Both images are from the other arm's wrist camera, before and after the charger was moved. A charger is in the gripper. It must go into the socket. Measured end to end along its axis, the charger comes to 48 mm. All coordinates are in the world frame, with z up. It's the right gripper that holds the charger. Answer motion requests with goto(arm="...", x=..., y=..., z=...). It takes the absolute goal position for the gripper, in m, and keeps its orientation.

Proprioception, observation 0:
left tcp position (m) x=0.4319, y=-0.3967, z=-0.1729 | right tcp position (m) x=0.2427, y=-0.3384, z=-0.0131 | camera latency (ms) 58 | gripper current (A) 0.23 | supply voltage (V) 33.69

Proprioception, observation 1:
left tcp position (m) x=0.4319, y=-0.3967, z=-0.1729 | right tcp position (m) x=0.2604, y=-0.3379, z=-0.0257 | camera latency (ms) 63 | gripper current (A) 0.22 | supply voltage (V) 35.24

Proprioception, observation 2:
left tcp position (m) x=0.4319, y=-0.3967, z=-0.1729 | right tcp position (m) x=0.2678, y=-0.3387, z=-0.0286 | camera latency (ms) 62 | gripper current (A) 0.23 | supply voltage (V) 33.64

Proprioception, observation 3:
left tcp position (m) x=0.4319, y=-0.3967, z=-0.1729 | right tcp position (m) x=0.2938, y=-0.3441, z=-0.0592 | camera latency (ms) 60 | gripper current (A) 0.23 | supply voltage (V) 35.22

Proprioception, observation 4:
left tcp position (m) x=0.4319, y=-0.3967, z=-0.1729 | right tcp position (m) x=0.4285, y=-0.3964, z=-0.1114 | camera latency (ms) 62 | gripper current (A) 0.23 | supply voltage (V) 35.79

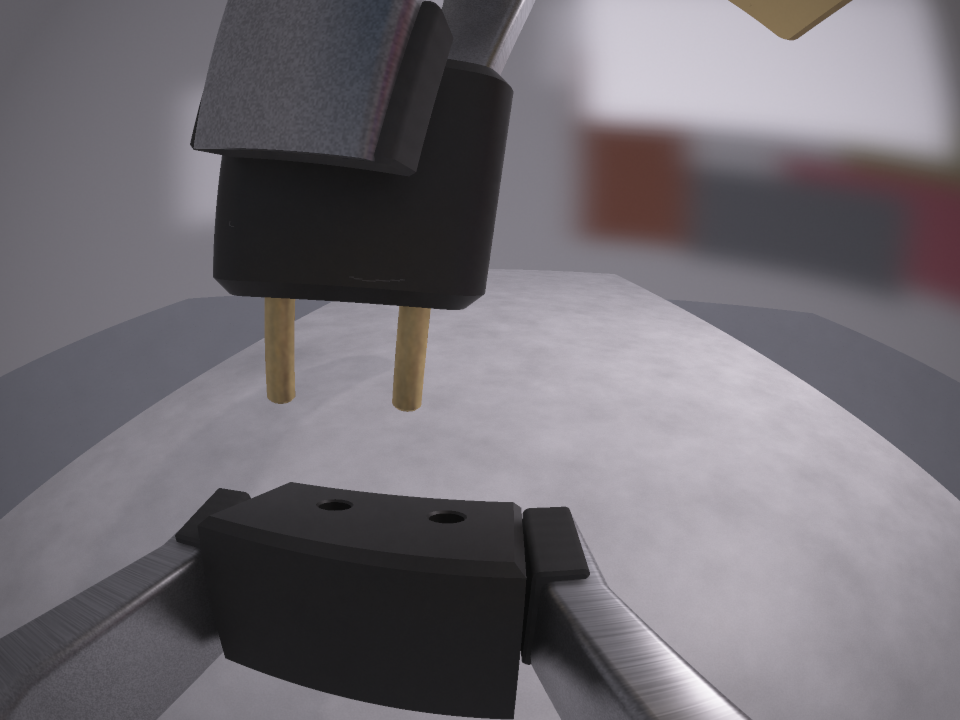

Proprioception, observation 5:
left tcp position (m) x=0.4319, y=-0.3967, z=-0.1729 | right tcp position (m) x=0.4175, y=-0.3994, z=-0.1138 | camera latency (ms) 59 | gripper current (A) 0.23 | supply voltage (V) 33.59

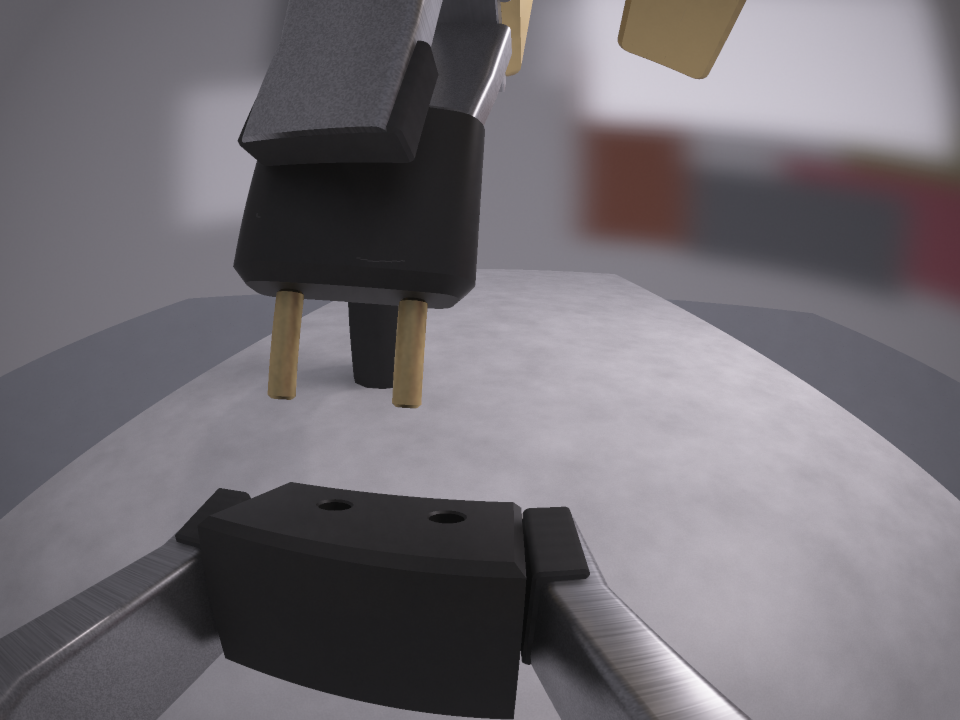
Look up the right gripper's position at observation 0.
x=0.2427, y=-0.3384, z=-0.0131
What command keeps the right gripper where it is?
goto(arm="right", x=0.4175, y=-0.3994, z=-0.1138)
